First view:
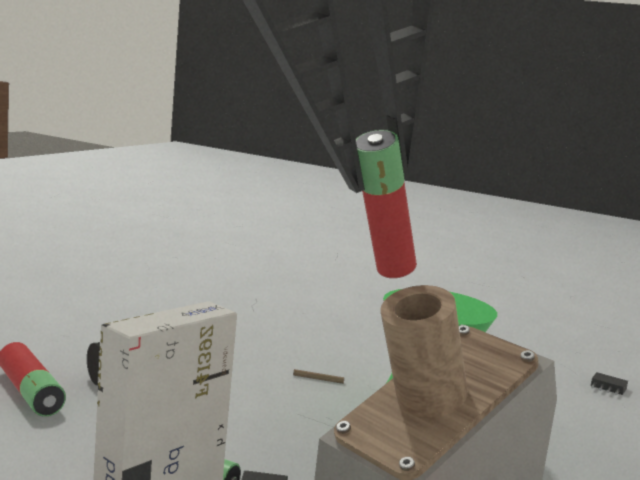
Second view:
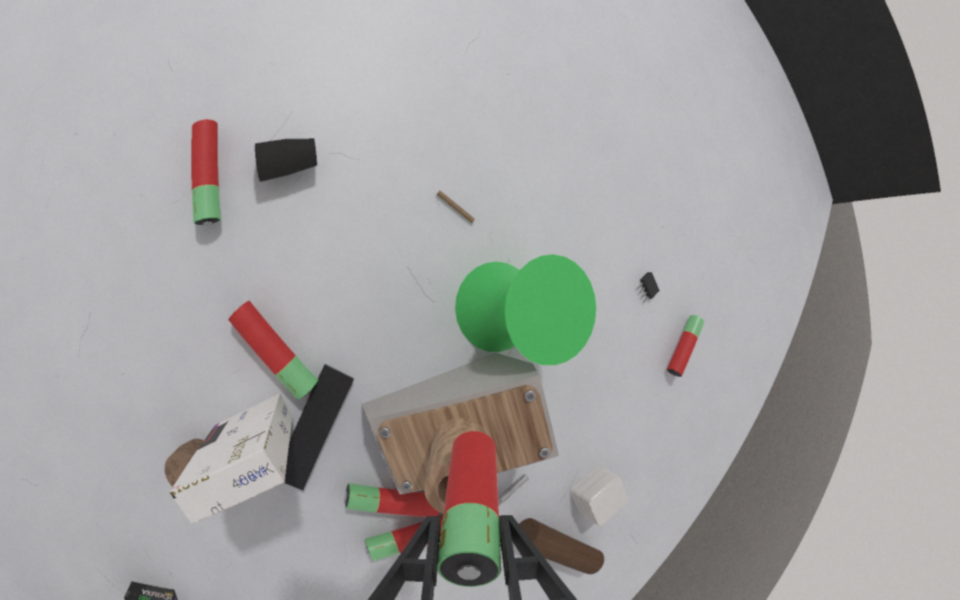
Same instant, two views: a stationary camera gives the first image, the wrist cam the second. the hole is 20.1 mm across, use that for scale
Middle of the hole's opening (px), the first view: [417, 305]
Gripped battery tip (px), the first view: [396, 266]
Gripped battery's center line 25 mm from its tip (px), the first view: [389, 221]
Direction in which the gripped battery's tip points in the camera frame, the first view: [0.18, 0.81, 0.56]
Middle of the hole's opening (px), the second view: [459, 491]
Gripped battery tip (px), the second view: [474, 448]
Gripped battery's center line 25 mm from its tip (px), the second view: [472, 486]
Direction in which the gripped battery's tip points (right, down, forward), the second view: [0.01, -0.22, 0.98]
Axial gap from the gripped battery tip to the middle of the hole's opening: 5.3 mm
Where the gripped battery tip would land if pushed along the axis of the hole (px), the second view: [473, 442]
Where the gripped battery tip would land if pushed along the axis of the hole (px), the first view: [398, 276]
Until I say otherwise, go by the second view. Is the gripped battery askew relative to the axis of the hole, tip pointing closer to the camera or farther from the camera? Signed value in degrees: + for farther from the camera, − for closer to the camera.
-5
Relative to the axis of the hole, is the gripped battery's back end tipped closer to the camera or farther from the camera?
Farther
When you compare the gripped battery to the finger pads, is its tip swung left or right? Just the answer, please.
Right
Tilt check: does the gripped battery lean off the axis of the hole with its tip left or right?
Right
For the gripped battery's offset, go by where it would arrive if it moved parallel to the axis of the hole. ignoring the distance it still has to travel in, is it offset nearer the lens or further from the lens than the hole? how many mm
nearer the lens, 26.0 mm
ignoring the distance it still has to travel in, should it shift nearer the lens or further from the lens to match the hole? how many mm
further from the lens, 26.0 mm
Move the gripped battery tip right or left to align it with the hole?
Left
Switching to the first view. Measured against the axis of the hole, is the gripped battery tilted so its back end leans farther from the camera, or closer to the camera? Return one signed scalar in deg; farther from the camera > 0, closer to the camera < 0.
-6
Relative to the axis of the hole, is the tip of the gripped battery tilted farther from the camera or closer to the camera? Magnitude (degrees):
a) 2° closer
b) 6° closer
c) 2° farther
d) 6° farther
d
